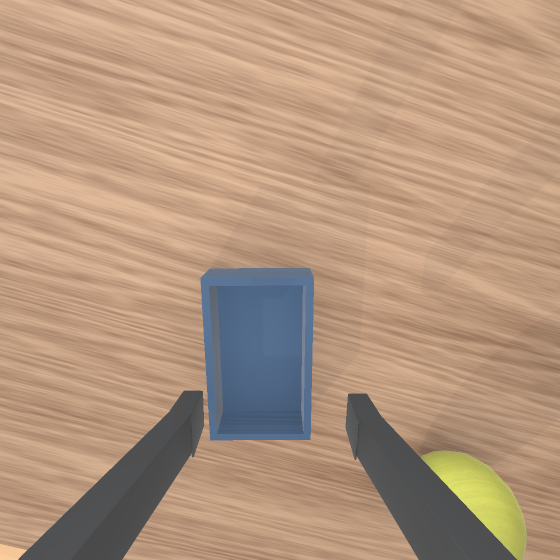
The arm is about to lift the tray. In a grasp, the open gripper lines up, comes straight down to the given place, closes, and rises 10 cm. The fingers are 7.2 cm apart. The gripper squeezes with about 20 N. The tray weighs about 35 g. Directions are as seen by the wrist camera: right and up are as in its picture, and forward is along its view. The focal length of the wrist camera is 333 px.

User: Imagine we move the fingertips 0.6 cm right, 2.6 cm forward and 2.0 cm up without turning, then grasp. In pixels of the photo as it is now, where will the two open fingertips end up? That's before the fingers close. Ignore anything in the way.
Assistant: (223, 356) and (347, 358)

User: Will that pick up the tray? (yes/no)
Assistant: no

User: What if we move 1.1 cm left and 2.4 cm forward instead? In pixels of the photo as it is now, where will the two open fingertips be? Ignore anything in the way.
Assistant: (193, 391) and (318, 394)

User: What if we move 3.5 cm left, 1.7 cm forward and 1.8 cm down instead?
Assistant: (147, 428) and (277, 430)

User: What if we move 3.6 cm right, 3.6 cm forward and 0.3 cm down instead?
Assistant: (276, 390) and (393, 392)

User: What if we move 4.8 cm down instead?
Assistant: (203, 504) and (346, 506)
